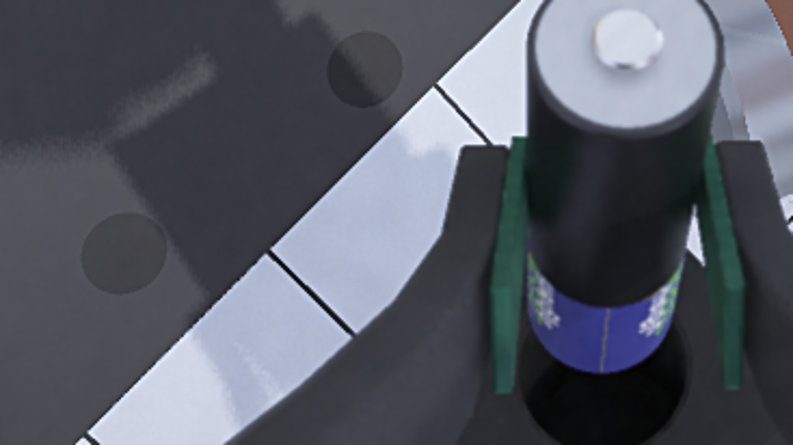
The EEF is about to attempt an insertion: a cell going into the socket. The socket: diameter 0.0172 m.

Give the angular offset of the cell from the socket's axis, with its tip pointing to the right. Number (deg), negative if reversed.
-4.1
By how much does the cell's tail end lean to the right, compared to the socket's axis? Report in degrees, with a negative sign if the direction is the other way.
+4.1
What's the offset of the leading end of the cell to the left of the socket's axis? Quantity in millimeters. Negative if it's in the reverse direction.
-0.5
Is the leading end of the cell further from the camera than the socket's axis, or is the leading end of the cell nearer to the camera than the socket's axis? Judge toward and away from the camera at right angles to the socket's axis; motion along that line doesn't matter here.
further
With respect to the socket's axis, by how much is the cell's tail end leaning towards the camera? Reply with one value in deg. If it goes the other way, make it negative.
+1.5
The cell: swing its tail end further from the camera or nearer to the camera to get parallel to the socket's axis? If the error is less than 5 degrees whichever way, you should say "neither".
neither
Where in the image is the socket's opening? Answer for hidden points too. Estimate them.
(602, 365)
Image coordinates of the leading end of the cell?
(600, 300)
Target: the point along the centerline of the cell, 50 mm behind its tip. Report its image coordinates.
(626, 45)
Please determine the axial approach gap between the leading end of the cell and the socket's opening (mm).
9.0 mm
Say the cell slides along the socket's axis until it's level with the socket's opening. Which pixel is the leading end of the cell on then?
(603, 334)
